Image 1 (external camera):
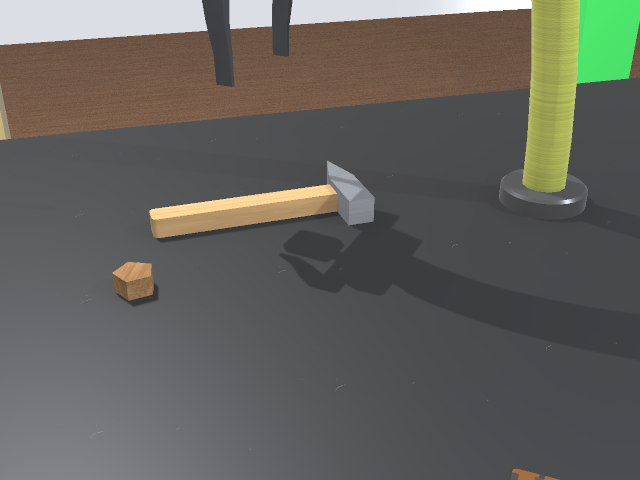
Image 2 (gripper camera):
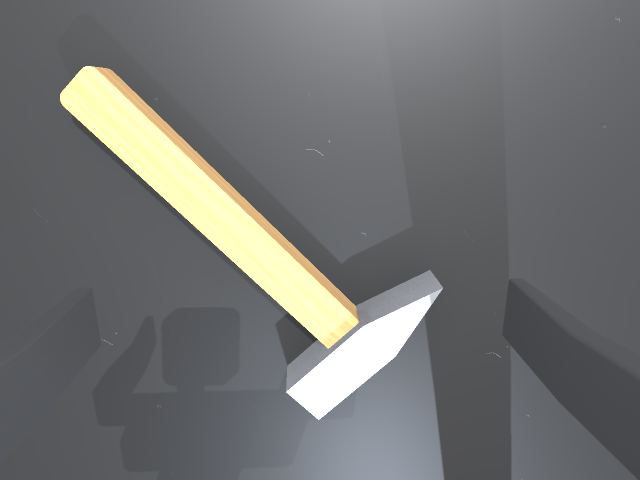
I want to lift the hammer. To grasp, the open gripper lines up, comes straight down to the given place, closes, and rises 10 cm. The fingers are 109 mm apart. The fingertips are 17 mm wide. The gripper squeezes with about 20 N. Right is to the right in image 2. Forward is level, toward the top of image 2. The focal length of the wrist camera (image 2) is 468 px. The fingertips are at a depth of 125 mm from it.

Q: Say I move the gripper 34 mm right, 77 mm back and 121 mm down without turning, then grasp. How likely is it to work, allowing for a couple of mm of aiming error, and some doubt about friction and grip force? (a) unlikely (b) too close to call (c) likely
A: c

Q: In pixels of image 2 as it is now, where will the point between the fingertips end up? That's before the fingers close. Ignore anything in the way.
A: (363, 339)
